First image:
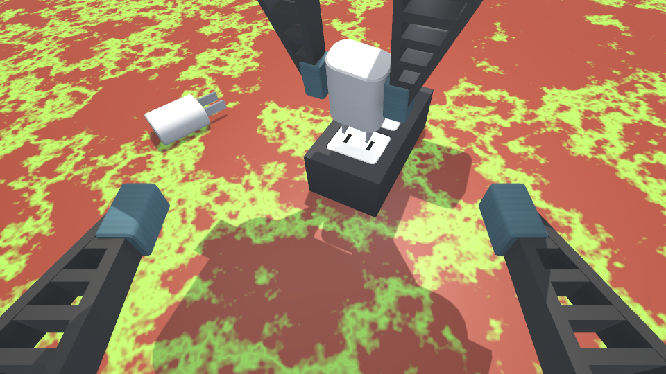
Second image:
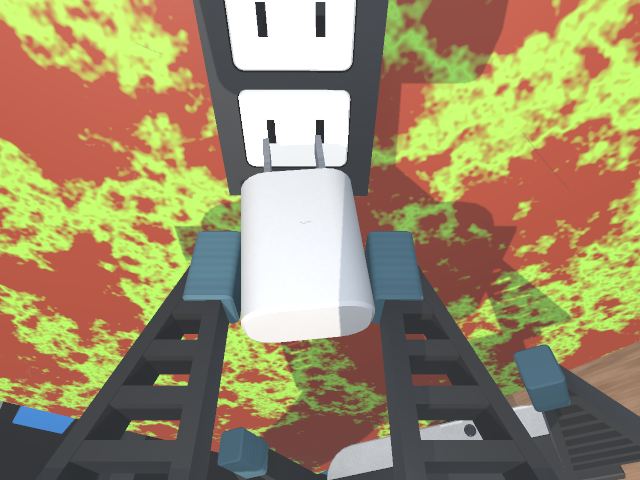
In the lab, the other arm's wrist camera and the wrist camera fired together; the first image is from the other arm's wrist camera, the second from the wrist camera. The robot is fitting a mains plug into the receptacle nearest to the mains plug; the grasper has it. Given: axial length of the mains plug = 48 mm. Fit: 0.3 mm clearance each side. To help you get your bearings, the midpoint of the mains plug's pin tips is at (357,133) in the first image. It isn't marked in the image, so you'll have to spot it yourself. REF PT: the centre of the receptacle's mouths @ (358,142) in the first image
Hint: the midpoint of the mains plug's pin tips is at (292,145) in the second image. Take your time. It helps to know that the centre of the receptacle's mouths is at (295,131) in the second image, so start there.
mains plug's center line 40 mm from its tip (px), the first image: (359,74)
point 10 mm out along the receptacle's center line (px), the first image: (359,127)
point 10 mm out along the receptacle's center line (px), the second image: (294,152)
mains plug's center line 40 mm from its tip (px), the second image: (305,287)
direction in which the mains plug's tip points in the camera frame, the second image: [-0.10, -0.83, 0.54]
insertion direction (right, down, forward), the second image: [0.00, -0.70, 0.71]
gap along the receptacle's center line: 5.9 mm
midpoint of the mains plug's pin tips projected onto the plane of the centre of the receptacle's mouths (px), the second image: (293,133)
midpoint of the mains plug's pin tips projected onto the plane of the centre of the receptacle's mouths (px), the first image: (357,142)

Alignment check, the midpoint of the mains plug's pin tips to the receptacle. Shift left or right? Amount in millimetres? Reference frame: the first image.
right, 0.7 mm

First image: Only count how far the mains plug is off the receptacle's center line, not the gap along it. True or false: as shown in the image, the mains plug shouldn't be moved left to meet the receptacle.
True

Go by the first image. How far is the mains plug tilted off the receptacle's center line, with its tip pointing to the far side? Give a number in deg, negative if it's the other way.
13.8

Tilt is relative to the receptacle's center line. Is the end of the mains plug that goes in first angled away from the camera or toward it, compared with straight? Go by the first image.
away

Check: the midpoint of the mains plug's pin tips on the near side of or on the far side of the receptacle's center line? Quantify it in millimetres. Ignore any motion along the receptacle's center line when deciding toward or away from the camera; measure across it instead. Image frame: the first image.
near side, 0.1 mm

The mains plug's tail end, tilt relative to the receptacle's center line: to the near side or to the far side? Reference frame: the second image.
far side

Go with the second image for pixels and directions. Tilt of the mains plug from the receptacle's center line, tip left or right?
left
